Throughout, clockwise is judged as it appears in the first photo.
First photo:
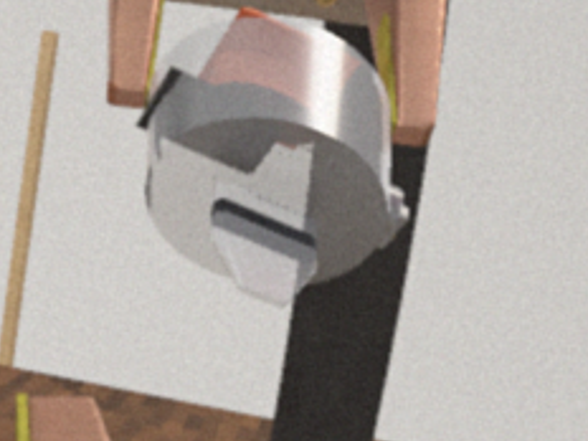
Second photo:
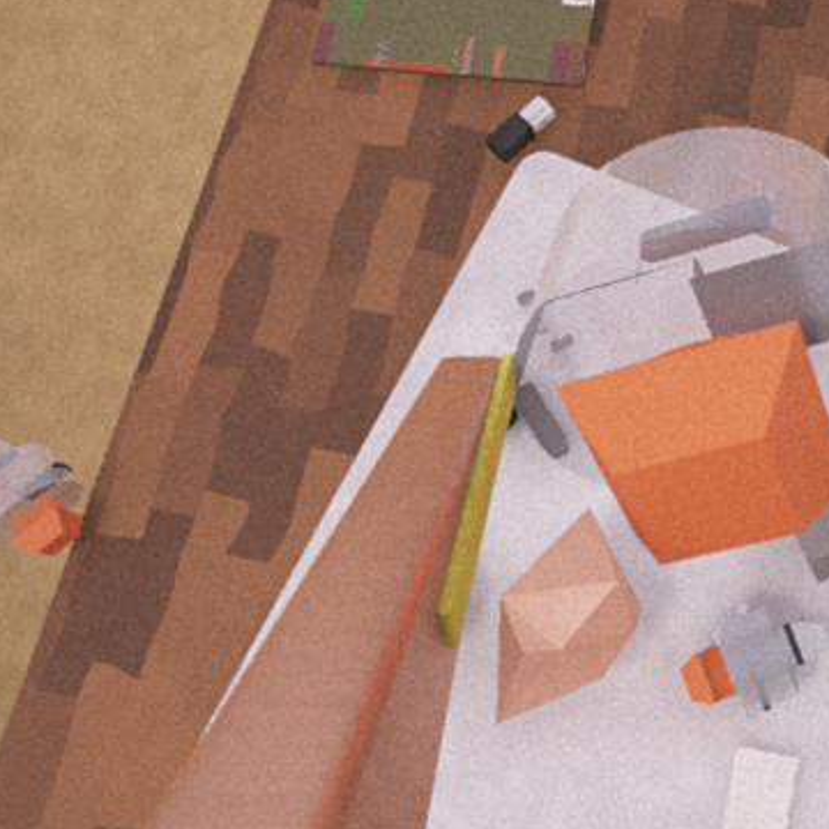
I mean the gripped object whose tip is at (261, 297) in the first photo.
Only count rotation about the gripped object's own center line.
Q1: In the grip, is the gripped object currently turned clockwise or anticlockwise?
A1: clockwise
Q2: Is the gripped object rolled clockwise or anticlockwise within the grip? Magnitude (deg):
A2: 19° clockwise
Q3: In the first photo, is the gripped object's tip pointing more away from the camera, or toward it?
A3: toward
